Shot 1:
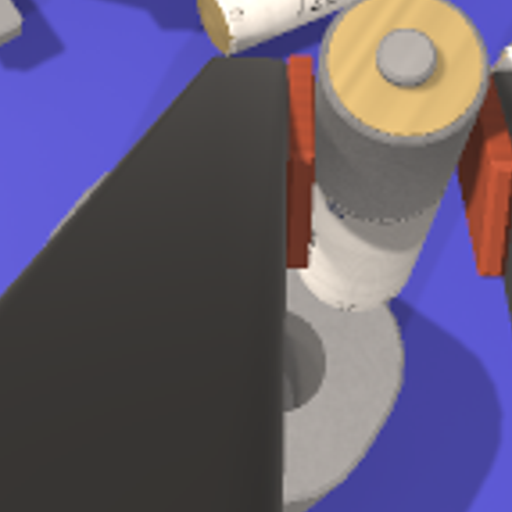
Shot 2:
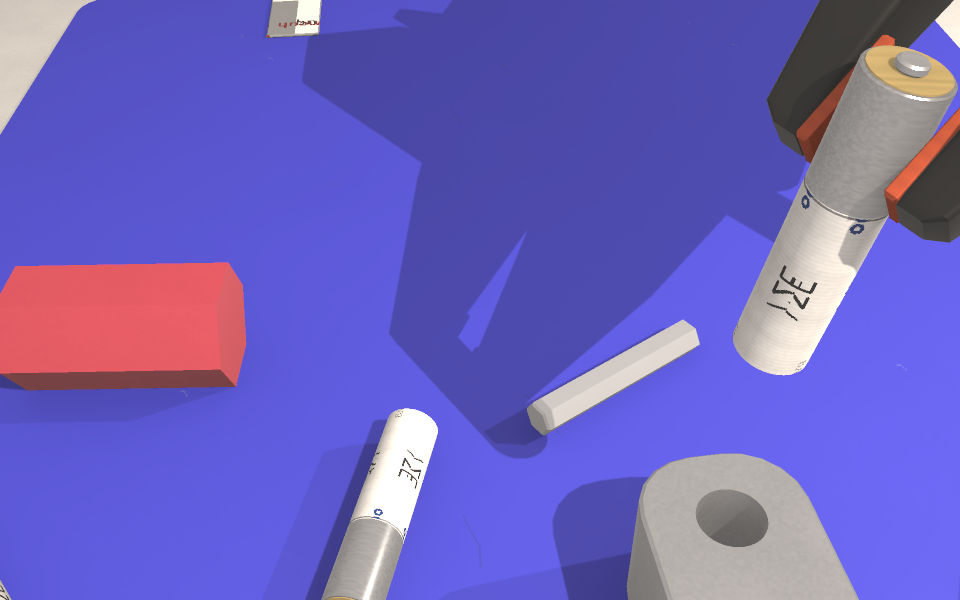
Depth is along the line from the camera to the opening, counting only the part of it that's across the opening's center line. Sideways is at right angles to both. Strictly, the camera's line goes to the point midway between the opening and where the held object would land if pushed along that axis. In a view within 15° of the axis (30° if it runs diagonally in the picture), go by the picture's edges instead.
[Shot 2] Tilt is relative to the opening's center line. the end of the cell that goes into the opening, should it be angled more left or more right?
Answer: right
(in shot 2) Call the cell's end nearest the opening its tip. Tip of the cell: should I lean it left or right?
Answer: Right.
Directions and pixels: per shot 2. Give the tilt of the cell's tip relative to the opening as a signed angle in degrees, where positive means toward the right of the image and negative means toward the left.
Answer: -9.6°
